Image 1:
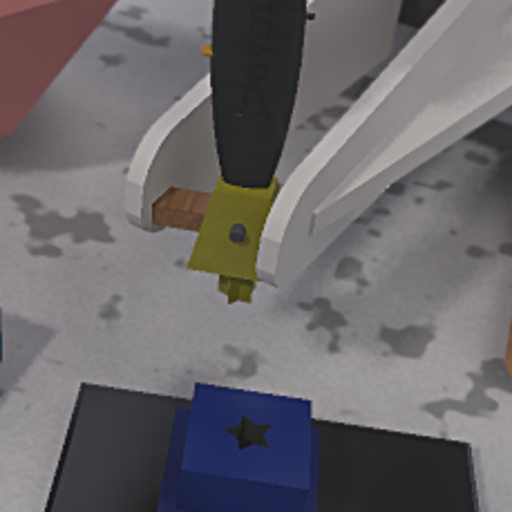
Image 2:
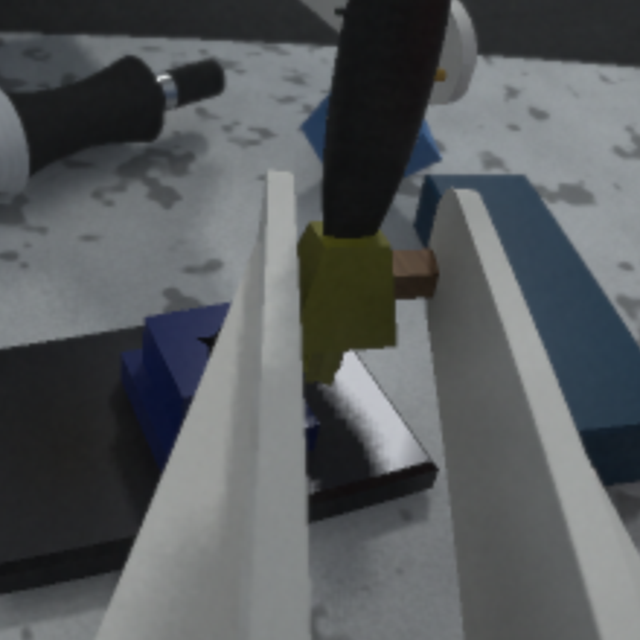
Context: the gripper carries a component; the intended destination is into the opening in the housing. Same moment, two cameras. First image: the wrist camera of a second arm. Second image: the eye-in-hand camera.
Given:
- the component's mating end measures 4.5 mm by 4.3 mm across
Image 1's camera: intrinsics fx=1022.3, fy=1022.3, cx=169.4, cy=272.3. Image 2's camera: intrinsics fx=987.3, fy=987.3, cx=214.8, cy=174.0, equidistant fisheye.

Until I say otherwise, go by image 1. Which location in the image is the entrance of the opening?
(249, 433)
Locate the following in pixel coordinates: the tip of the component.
(237, 294)
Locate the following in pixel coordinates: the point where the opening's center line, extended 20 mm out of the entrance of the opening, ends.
(275, 297)
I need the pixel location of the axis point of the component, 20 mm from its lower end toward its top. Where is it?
(248, 152)
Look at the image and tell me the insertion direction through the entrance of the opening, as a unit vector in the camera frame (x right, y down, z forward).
[-0.08, 0.78, 0.62]
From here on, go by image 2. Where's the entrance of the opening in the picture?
(222, 344)
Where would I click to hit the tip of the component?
(317, 373)
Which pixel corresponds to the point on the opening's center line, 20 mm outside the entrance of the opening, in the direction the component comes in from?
(238, 191)
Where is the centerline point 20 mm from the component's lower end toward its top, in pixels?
(359, 193)
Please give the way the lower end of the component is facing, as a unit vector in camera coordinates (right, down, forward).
[-0.13, 0.87, 0.47]
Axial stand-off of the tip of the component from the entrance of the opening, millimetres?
8 mm
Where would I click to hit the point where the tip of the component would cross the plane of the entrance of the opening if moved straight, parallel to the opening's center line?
(306, 429)
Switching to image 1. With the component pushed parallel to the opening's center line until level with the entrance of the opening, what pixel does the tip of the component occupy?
(229, 342)
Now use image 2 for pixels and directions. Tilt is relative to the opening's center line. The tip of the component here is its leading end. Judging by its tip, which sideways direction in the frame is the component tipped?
Left
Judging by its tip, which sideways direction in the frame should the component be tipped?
Right
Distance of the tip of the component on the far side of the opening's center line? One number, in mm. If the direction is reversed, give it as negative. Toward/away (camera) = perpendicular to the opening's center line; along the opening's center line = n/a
-11
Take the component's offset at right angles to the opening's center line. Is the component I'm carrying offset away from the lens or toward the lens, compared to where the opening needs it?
It's offset toward the lens.
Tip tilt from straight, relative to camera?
3° toward the camera.
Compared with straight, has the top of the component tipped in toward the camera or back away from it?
It has tipped 3 degrees back away from the camera.
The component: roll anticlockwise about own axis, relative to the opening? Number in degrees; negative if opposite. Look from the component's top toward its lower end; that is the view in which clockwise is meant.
-6
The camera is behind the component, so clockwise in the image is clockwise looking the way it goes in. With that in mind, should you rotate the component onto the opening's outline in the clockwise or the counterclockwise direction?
Rotate it in the counterclockwise direction.
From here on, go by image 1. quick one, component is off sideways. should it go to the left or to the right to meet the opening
to the right
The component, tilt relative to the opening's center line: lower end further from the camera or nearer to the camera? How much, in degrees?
Further, 2°
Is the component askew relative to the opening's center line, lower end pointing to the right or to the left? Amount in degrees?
Right, 4°
